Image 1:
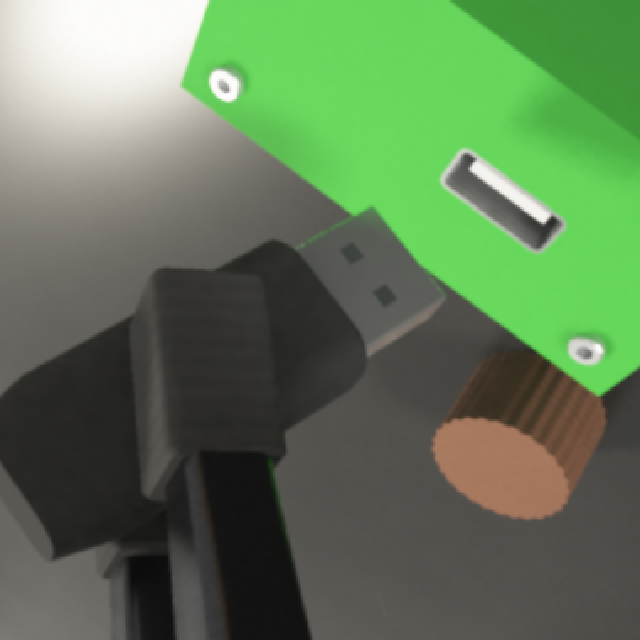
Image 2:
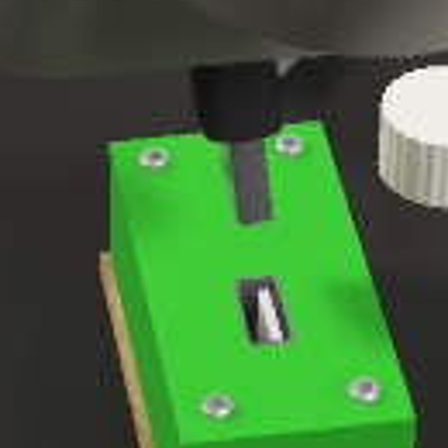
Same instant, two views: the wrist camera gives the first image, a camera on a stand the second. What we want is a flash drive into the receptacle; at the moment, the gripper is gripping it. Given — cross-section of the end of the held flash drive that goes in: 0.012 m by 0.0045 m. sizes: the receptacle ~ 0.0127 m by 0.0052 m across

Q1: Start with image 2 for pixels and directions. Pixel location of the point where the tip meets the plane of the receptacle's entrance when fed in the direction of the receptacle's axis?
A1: (247, 288)

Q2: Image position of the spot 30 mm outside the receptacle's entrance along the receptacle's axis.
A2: (267, 130)

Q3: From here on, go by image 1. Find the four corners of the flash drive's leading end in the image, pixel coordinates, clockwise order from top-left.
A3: (373, 203), (448, 296), (429, 318), (358, 228)

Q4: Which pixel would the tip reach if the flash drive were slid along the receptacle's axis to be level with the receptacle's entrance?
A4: (460, 182)

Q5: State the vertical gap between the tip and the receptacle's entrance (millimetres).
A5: 13.7

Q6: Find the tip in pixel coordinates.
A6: (401, 261)

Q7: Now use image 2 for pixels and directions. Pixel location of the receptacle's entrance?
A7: (263, 310)

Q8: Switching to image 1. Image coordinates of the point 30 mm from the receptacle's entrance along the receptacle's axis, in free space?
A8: (368, 393)

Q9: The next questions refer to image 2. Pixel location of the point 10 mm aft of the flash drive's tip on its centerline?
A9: (240, 136)

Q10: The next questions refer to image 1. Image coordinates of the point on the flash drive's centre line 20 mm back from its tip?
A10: (247, 353)

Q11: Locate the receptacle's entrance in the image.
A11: (502, 202)

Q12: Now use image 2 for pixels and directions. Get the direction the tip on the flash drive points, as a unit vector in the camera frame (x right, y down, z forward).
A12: [0.13, 0.92, 0.37]

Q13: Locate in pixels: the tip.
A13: (249, 208)
